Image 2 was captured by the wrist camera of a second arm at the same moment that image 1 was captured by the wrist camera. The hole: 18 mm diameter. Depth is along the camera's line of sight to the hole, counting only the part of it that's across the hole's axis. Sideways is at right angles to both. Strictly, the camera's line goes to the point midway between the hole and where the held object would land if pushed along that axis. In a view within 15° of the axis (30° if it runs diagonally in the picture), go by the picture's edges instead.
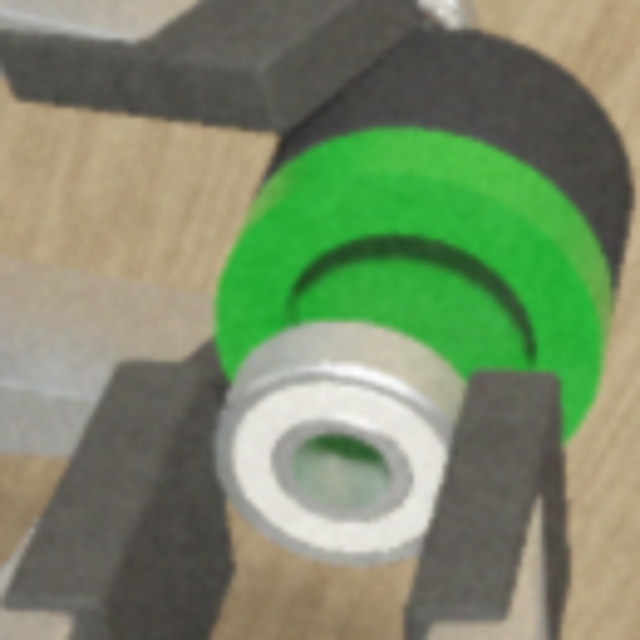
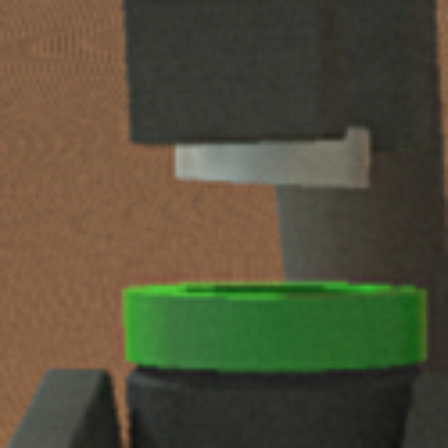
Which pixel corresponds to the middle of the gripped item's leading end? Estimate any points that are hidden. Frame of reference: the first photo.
(356, 424)
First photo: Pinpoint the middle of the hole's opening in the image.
(409, 341)
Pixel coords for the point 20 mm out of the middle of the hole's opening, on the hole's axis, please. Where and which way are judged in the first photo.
(356, 510)
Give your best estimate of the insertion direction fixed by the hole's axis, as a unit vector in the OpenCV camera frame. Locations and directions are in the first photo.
[0.02, -0.58, 0.81]
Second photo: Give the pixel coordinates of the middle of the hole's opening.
(277, 290)
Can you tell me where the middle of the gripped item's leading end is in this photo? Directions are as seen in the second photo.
(272, 182)
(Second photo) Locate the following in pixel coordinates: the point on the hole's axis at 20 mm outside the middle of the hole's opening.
(274, 68)
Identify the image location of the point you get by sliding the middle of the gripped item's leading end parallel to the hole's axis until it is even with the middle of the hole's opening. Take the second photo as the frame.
(273, 291)
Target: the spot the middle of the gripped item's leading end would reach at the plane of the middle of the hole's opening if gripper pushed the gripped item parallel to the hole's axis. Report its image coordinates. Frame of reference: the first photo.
(382, 345)
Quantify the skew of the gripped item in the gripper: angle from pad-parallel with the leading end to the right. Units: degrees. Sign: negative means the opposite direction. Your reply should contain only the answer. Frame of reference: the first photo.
+1
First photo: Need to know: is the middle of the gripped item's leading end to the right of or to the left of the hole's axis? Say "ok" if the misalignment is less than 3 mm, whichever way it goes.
ok
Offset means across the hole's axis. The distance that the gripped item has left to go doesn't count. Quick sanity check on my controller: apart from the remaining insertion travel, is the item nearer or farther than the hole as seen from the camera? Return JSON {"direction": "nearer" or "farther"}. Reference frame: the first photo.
{"direction": "farther"}
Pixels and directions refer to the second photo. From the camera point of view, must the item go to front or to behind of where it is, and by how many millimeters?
To behind, 2.0 mm
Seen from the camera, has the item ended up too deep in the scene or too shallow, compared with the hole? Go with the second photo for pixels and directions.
Too shallow
